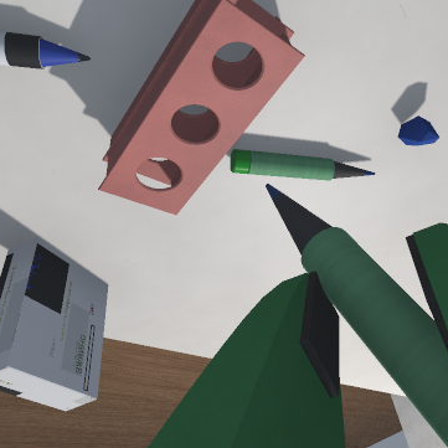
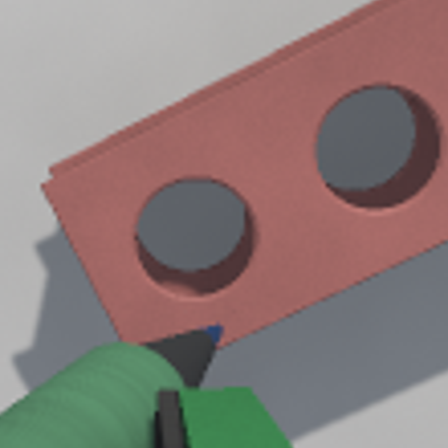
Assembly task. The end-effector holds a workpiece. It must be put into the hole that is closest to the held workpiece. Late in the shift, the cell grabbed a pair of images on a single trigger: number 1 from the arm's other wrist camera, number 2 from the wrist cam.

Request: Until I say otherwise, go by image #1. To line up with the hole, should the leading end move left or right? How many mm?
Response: left, 0.5 mm
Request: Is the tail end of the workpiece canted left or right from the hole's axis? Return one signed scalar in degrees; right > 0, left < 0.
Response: 18
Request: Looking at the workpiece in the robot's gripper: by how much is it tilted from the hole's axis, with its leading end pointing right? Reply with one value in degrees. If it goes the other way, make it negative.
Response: -18
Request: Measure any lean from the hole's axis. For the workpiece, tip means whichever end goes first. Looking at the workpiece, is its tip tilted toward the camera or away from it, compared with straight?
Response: away
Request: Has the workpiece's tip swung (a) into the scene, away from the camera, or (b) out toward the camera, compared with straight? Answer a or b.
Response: a
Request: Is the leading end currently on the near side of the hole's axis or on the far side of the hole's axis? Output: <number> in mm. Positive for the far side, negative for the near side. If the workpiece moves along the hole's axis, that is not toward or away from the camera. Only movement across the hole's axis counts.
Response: 2.1
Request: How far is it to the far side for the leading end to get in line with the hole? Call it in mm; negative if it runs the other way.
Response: -2.1
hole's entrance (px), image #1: (238, 66)
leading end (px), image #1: (267, 185)
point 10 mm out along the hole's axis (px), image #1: (240, 77)
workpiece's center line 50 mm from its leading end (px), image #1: (349, 277)
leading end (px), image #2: (218, 329)
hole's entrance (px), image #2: (195, 240)
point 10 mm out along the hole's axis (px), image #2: (197, 249)
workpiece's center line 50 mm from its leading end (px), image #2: (87, 441)
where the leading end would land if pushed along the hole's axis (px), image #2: (195, 229)
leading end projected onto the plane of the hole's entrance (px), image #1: (240, 70)
